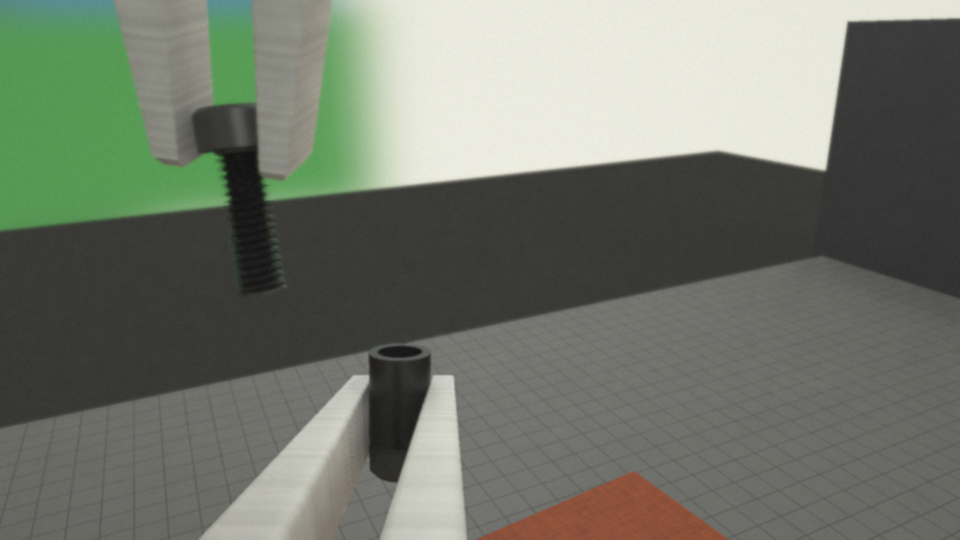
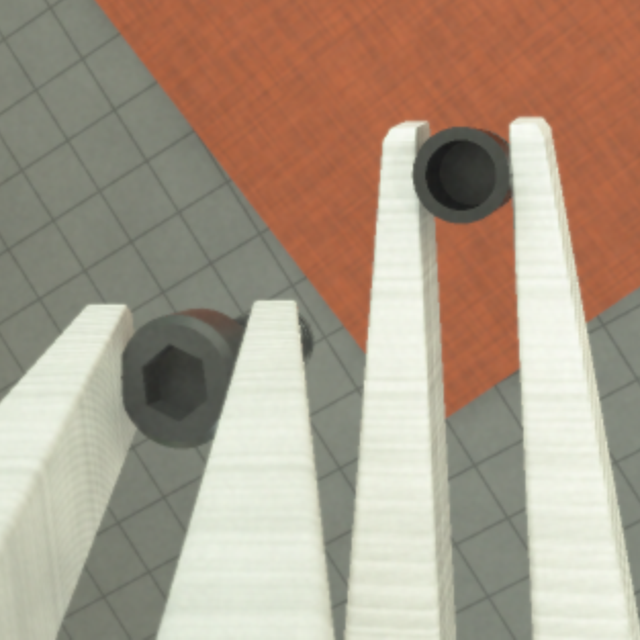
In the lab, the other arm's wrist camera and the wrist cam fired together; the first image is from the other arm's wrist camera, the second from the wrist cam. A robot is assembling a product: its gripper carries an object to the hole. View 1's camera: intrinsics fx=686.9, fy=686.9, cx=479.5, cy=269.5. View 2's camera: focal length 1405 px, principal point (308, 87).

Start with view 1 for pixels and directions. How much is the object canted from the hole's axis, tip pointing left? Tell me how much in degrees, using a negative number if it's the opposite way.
-7

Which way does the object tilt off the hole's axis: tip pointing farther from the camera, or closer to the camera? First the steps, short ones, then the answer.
If it were straight, the object would be seen about 79° from end-on
It's seen about 82° from end-on
Its tail end leans 82 - 79 = 3° farther from the camera, so its tip points closer to the camera
So: Closer

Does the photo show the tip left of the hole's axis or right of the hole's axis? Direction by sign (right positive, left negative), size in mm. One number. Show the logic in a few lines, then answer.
Tip at (262, 292), hole at (400, 351)
Gap along the axis ≈ 14.2 mm
Pushed straight in, it lands at (264, 377)
Its miss has a component of 135.0 px left
Scale that way ≈ 5.79 px/mm
Offset = 135.0 / 5.79 = 23.3 mm
So: -23.3

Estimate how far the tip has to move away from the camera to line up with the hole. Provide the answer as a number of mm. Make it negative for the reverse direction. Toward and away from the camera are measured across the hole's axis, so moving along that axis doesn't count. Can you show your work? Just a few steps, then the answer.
Tip at (262, 292), hole at (400, 351)
Gap along the axis ≈ 14.2 mm
Pushed straight in, it lands at (264, 377)
Its miss has a component of 19.9 px closer to the camera
Scale that way ≈ 1.65 px/mm
Offset = 19.9 / 1.65 = 12.1 mm
So: 12.1
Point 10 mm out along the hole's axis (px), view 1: (400, 299)
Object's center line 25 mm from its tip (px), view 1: (237, 135)
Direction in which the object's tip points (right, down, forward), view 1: [0.11, 0.98, 0.15]
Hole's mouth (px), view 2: (460, 175)
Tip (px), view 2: (282, 341)
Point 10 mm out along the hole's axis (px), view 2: (452, 176)
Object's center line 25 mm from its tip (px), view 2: (192, 375)
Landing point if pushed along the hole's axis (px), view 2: (307, 325)

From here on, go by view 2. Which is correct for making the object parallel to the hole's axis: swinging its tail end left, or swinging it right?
Right

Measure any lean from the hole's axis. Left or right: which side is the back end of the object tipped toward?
Left

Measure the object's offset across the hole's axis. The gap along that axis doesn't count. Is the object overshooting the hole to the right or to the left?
left
